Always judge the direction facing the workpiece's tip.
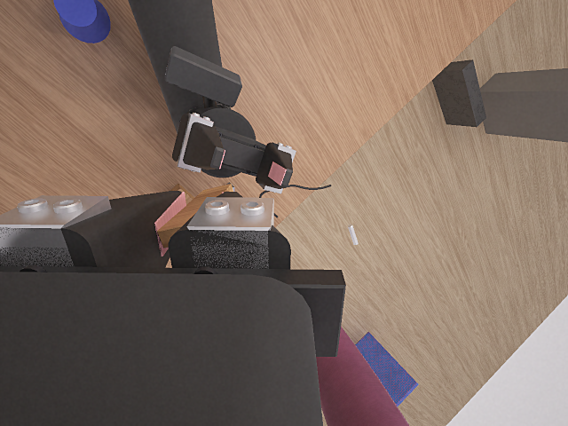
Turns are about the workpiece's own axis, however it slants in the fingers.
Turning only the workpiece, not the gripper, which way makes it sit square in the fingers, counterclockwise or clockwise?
counterclockwise
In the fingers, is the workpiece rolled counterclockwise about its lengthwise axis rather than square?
no
